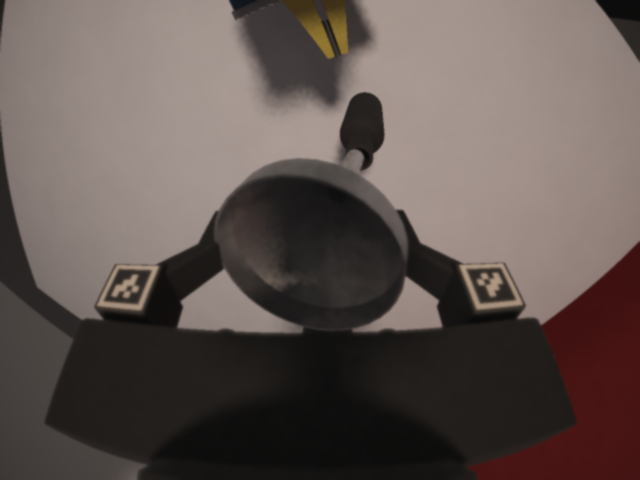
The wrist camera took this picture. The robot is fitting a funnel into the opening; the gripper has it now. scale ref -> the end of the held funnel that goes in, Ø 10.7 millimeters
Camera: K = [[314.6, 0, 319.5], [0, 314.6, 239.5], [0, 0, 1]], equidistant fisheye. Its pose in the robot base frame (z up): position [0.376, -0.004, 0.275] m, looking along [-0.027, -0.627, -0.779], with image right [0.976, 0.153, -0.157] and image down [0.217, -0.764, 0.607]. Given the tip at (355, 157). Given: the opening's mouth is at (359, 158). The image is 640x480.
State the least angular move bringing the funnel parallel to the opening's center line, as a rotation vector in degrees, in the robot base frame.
[-1, 7, 0]
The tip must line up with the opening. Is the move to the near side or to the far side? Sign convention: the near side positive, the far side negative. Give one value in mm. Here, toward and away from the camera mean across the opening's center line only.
-6
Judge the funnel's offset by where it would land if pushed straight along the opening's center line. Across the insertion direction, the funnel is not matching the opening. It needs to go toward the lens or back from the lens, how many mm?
Back from the lens, 6 mm.
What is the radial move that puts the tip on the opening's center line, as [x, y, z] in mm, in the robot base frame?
[2.6, -6.1, 0.0]
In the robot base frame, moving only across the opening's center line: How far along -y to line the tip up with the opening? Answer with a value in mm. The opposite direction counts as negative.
6
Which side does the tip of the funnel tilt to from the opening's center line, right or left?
Right
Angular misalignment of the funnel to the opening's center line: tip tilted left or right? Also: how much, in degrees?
Right, 7°
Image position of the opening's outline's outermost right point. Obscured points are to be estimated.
(369, 159)
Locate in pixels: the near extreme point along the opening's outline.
(360, 148)
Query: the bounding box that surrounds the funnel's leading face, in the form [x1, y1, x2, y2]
[346, 149, 363, 165]
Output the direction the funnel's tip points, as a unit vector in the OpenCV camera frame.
[0.27, -0.59, 0.76]
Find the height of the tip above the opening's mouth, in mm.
15 mm
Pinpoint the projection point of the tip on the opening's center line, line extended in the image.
(357, 169)
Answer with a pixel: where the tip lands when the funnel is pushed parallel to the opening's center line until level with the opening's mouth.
(356, 147)
